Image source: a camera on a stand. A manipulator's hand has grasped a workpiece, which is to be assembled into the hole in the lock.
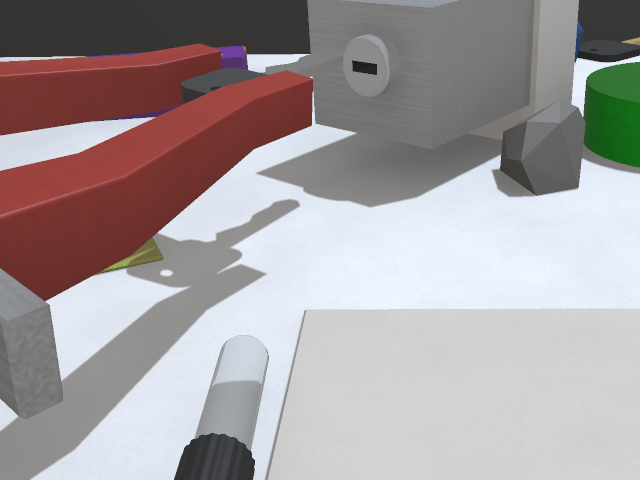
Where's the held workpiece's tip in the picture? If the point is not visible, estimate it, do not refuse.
(335, 55)

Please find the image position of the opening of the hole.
(364, 67)

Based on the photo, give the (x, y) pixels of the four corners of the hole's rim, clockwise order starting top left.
(352, 60), (376, 64), (377, 75), (352, 71)

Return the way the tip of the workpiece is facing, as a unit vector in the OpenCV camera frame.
[0.56, -0.37, 0.74]

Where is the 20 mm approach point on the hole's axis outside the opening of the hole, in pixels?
(316, 83)

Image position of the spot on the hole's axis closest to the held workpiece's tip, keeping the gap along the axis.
(347, 73)

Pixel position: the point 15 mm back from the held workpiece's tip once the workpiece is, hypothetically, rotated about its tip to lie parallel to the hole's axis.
(298, 66)

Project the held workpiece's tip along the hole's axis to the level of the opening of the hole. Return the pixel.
(352, 50)

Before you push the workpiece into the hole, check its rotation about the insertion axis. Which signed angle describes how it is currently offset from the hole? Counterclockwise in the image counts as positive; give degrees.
-5.7°

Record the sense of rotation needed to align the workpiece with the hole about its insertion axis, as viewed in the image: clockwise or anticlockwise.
anticlockwise

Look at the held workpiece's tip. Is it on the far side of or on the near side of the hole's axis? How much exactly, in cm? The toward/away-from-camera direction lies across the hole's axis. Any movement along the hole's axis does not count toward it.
0.26 cm to the far side

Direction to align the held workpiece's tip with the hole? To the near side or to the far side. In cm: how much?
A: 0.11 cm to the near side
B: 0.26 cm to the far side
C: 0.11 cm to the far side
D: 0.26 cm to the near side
D

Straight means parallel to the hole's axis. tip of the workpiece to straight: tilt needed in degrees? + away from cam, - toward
-9.0°

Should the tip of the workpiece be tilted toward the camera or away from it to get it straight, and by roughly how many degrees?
Toward the camera, 9.0°
